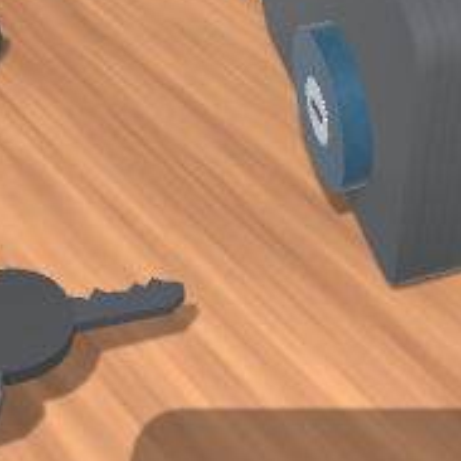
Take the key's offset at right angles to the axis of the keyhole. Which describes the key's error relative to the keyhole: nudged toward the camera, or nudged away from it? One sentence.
It's nudged toward the camera.
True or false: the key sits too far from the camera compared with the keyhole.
False
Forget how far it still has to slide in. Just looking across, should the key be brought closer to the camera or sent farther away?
farther away
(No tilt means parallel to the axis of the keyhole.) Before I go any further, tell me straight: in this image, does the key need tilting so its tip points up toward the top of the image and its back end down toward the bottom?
Yes
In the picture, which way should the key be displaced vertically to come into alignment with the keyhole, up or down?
Up
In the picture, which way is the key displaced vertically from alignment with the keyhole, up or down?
Down
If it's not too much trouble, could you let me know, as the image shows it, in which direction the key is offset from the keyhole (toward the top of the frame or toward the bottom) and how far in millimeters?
Toward the bottom of the frame, 26 mm
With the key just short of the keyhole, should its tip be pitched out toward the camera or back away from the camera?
Out toward the camera
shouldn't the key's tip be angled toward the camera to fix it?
yes
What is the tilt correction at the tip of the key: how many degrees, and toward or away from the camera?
9° toward the camera
